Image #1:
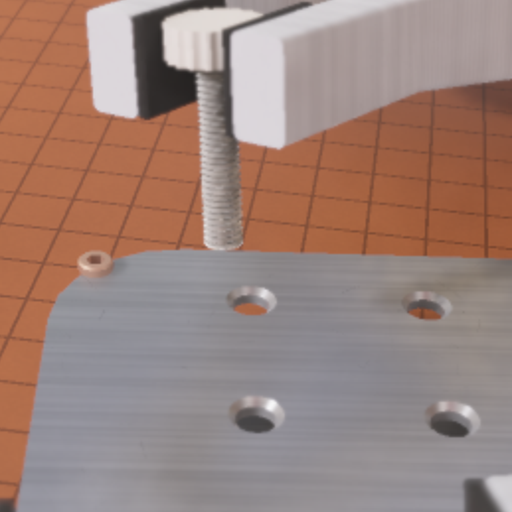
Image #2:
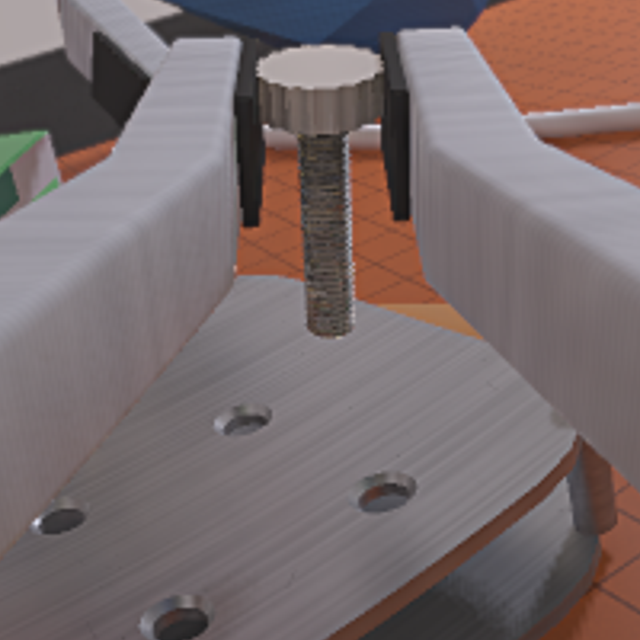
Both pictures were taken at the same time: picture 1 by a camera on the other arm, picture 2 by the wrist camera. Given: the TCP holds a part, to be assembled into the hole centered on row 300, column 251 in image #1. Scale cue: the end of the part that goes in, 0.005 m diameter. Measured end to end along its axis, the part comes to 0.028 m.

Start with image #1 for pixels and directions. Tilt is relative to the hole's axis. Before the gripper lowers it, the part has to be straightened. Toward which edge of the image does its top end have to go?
Right
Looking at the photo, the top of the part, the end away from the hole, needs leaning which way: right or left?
right
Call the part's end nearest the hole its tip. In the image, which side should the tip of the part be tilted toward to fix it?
Left
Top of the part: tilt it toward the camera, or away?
Toward
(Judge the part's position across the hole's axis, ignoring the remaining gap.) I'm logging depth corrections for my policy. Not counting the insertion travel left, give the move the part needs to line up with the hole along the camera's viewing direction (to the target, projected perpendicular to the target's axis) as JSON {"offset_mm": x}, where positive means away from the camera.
{"offset_mm": 8.8}
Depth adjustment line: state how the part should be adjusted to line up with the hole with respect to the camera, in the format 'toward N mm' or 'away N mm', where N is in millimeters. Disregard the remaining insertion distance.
away 8.8 mm
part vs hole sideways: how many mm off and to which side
4.0 mm, left
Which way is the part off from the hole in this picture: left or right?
left
